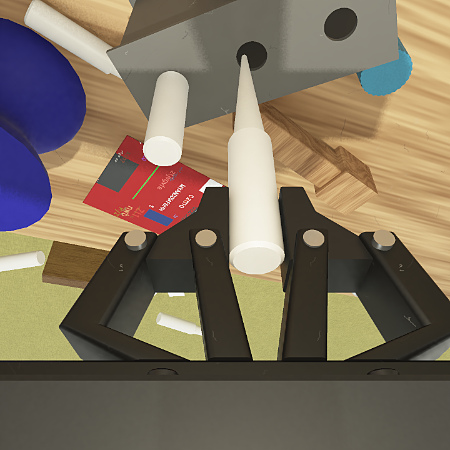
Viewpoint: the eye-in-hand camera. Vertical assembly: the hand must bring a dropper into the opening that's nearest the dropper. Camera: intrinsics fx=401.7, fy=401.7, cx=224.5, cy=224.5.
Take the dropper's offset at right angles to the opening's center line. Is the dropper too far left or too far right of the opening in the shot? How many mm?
Left, 2.9 mm
